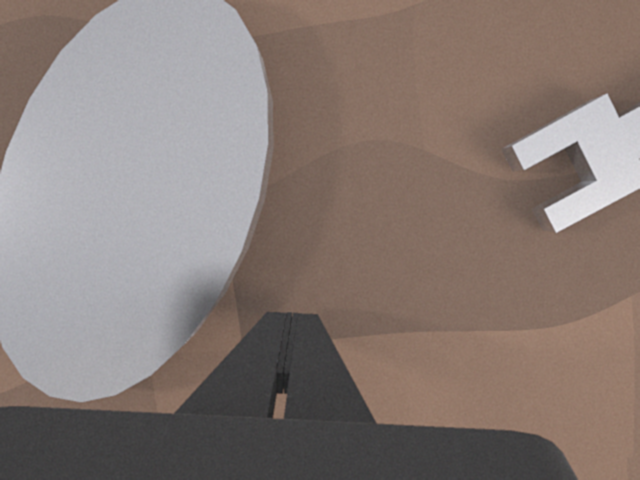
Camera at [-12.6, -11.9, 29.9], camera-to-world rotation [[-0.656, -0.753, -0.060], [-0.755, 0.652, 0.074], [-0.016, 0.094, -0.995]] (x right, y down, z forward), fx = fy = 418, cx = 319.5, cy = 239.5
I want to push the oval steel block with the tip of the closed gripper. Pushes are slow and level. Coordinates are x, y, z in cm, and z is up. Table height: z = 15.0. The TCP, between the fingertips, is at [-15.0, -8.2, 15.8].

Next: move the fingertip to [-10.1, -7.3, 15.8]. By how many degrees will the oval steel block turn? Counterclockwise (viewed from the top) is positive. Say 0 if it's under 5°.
0
